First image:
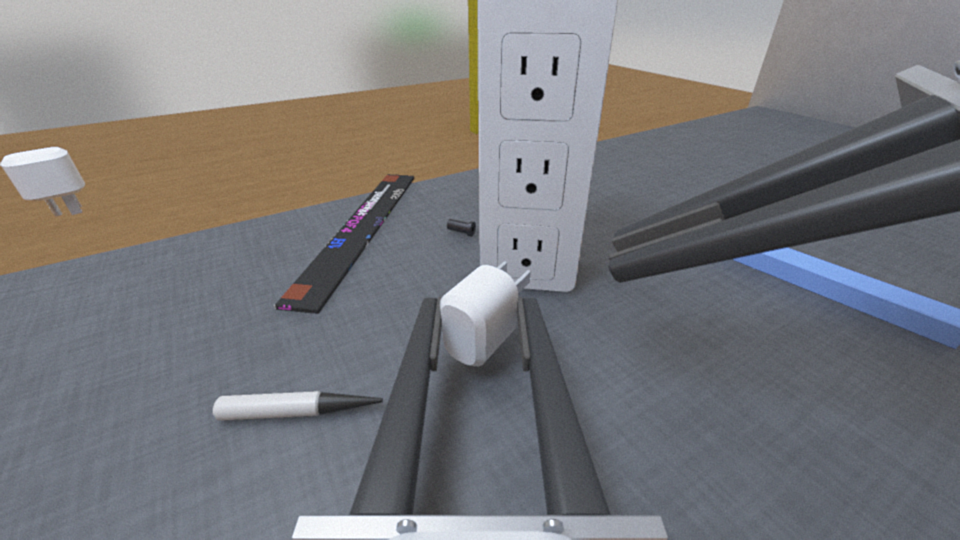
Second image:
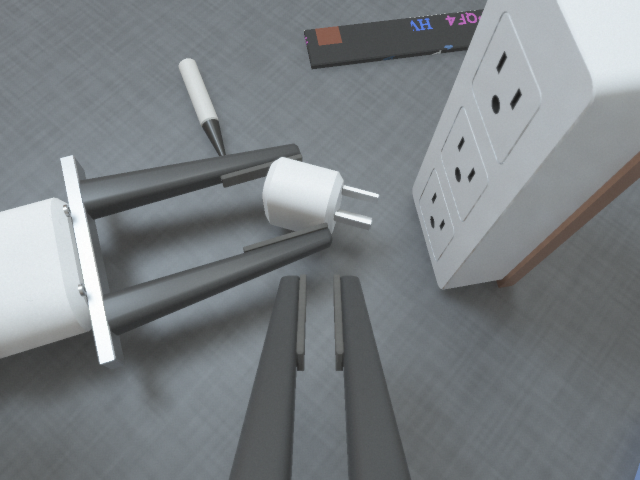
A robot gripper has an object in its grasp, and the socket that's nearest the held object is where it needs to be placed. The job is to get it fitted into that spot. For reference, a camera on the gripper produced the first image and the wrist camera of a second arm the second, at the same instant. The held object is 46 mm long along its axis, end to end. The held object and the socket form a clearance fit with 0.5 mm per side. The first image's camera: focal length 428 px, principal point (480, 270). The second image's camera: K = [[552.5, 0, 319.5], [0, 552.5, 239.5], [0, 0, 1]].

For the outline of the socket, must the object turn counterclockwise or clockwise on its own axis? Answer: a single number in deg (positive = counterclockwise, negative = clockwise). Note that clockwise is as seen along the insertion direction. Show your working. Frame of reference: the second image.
Across its tip, its midline runs from (369, 232) to (377, 203)
Matched to the socket, that would run from (369, 232) to (377, 203)
So it's rolled about 0°
Final answer: 0

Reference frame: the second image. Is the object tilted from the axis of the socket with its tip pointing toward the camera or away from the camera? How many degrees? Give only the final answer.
11 deg toward

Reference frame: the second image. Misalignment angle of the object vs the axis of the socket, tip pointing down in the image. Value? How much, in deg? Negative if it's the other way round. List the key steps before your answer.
Tip at (373, 217)
30 mm back along its center line: (305, 199)
If it were straight, that would be at (303, 228)
The difference has a component of 29.2 px up in the image
At about 2.35 px/mm, that's 29.2 / 2.35 = 12.4 mm
Its tail end leans asin(12.4 / 30) = 24° that way, so its tip points down in the image
Final answer: 24
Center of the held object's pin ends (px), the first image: (517, 279)
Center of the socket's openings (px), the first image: (526, 253)
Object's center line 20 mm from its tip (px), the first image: (493, 301)
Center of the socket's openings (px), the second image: (435, 216)
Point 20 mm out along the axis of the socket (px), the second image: (390, 223)
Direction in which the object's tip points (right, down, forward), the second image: [0.96, 0.26, -0.08]
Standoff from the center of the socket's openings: 27.0 mm
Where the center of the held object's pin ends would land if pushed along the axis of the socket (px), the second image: (434, 207)
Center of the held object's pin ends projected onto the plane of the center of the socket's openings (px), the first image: (520, 250)

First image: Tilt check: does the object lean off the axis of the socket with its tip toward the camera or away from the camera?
Toward
